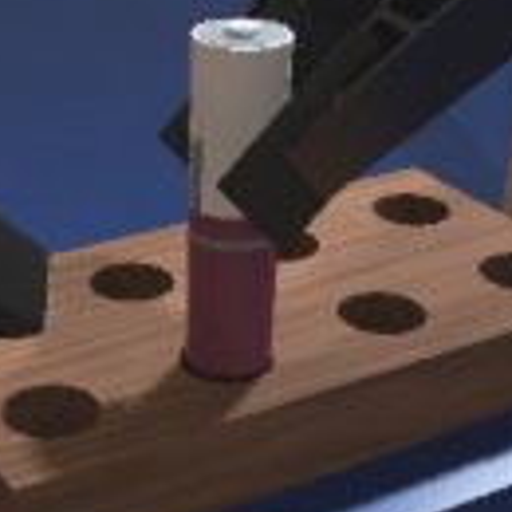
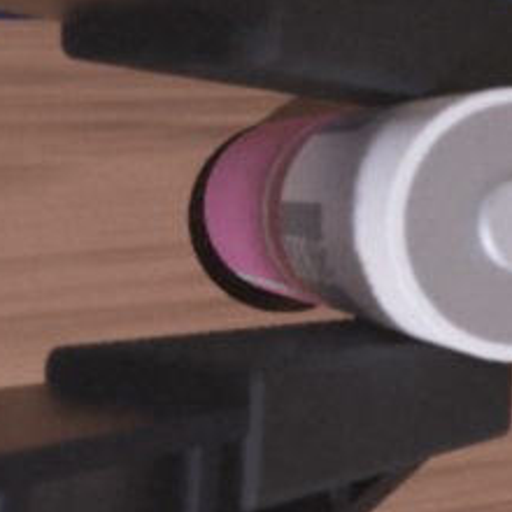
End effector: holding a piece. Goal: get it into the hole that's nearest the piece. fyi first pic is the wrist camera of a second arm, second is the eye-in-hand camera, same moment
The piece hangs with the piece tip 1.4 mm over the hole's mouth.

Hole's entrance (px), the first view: (226,358)
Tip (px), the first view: (228,355)
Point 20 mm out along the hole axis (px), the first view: (230,272)
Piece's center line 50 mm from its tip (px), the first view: (238,117)
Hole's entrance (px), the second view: (287,217)
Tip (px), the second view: (292,206)
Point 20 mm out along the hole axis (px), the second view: (336,222)
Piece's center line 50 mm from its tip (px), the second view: (448,218)
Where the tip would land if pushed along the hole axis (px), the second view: (289,206)
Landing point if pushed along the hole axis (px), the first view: (228,361)
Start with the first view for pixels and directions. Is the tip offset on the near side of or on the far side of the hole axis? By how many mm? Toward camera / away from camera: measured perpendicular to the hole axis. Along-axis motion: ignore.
Near side, 1 mm
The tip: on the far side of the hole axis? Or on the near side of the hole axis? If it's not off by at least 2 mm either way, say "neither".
neither
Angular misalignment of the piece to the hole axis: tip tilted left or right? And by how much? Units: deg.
0.0 degrees
